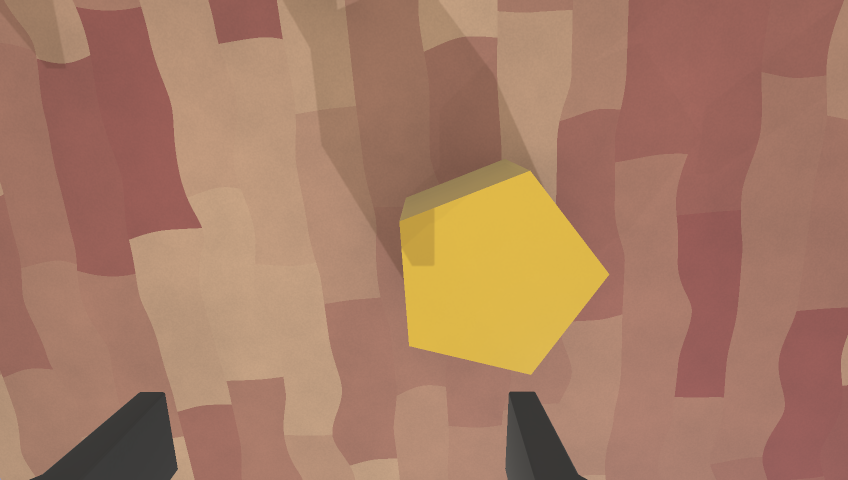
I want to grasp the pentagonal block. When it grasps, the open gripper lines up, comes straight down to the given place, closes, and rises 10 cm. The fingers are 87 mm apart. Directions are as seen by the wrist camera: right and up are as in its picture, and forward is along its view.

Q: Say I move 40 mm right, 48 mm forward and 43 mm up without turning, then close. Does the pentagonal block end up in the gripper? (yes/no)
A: yes

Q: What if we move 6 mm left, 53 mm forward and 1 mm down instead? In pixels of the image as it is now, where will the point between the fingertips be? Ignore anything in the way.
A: (349, 376)

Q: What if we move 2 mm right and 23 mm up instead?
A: (346, 341)

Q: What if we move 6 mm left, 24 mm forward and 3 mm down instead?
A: (335, 410)

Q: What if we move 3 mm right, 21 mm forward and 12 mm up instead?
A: (361, 362)

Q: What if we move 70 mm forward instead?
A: (370, 360)

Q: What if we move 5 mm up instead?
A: (338, 411)

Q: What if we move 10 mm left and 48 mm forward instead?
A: (336, 376)
